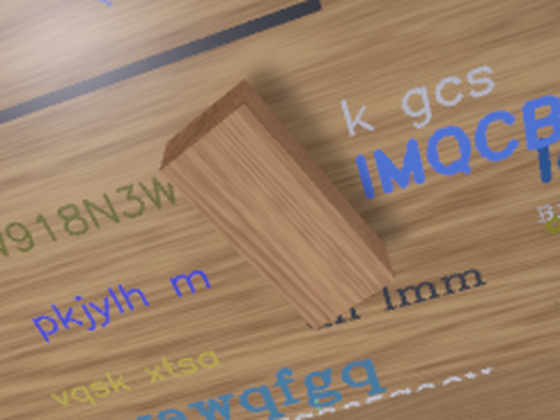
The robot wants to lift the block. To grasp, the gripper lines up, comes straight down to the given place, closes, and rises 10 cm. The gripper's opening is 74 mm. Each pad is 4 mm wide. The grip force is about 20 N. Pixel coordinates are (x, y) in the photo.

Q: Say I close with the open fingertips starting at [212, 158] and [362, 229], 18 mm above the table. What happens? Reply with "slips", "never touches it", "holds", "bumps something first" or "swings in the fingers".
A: bumps something first
